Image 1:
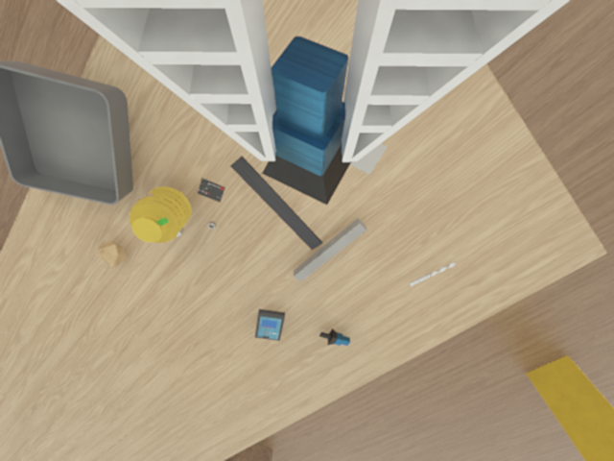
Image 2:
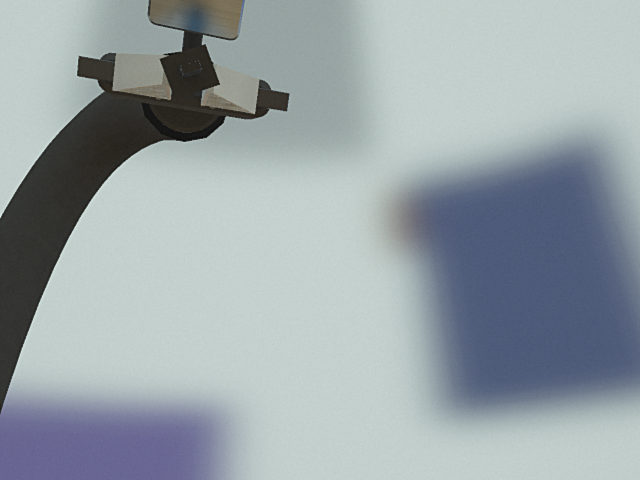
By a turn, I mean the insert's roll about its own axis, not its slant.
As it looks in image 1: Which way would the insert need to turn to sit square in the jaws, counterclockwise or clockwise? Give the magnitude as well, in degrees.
Counterclockwise, 28°
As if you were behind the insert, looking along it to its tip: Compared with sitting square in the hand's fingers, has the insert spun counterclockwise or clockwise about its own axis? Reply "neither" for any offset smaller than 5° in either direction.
Clockwise
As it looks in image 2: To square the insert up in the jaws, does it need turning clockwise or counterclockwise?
Clockwise
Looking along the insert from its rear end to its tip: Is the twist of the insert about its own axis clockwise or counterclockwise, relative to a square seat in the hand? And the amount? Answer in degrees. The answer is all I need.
Clockwise, 28°
